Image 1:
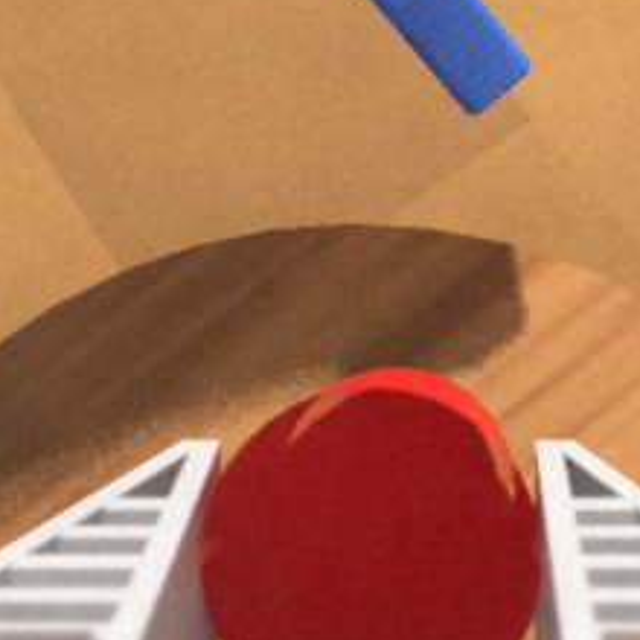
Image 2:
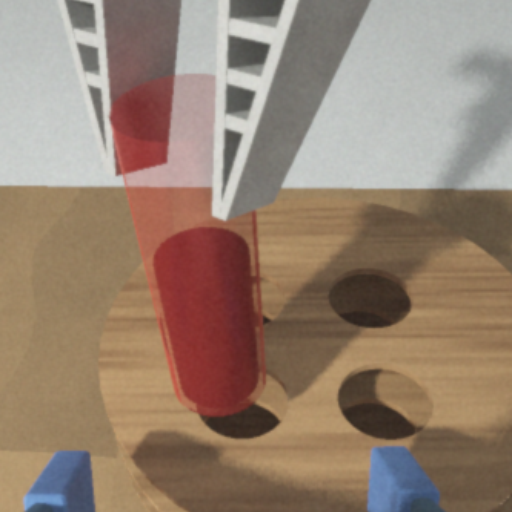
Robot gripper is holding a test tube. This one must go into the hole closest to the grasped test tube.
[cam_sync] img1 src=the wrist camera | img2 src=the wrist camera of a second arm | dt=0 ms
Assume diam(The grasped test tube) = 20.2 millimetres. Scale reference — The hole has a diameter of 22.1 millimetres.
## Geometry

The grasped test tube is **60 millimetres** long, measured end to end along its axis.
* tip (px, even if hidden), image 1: (397, 483)
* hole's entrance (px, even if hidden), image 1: (401, 544)
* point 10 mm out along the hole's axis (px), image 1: (388, 553)
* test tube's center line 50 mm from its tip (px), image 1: (376, 542)
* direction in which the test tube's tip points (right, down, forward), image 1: [0.00, 0.05, 1.00]
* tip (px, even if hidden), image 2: (220, 382)
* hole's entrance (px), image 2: (242, 399)
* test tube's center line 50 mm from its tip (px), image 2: (188, 169)
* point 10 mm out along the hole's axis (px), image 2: (241, 374)
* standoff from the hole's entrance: 12 mm
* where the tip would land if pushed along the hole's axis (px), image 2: (222, 414)
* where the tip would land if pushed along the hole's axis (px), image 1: (413, 477)
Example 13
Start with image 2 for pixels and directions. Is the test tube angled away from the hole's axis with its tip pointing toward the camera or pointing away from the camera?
toward
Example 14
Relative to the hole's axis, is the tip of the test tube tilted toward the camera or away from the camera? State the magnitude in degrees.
toward, 5°
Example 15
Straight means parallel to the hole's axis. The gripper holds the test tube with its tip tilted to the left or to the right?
The tip is tilted to the right.
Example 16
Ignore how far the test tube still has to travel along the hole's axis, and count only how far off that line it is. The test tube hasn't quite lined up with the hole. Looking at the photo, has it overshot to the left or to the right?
It has overshot to the left.
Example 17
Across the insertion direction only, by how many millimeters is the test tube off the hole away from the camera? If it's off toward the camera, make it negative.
-4 mm
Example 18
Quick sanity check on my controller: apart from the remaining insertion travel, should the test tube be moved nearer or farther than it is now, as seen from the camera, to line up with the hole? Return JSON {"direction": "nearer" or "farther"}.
{"direction": "farther"}
